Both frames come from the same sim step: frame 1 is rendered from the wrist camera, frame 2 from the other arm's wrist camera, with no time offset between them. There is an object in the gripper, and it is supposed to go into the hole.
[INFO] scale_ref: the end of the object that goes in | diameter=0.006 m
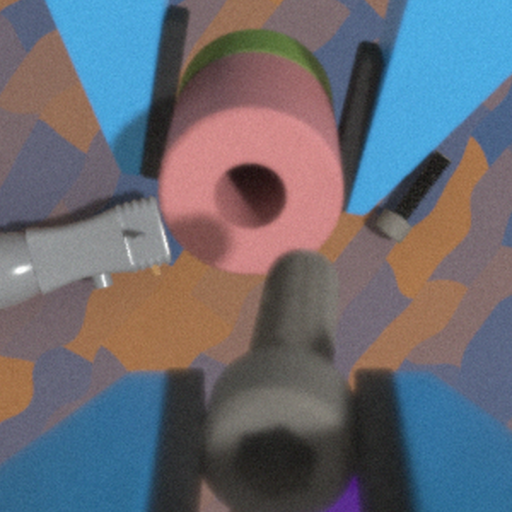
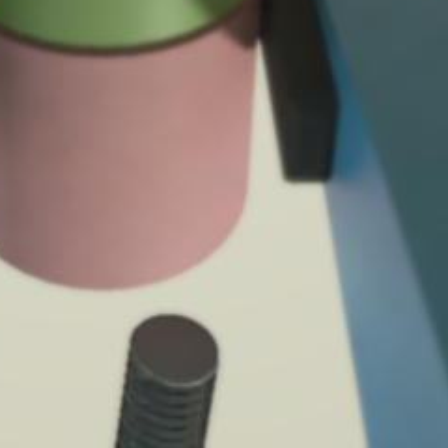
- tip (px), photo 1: (302, 281)

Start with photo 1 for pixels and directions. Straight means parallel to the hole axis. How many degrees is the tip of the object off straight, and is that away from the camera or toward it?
7°, away from the camera

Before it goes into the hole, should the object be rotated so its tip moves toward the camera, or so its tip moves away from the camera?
It should be rotated so its tip moves toward the camera.
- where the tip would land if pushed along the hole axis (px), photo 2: (181, 178)
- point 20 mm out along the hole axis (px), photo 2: (103, 408)

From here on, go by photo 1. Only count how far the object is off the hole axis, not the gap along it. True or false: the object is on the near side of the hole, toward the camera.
False

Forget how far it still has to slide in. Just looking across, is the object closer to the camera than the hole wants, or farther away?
farther away
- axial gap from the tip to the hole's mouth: 14.1 mm

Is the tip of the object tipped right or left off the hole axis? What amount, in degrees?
right, 5°

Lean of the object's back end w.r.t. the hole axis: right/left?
left
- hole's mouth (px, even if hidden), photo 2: (103, 178)
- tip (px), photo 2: (175, 345)
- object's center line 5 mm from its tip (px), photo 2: (165, 405)
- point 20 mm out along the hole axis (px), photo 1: (244, 310)
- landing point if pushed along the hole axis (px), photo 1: (299, 204)
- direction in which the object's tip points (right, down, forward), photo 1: [0.11, -0.38, 0.92]
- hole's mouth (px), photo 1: (250, 196)
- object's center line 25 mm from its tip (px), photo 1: (277, 445)

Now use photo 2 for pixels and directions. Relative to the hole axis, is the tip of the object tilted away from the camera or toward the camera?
away

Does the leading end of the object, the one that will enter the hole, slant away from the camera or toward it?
away
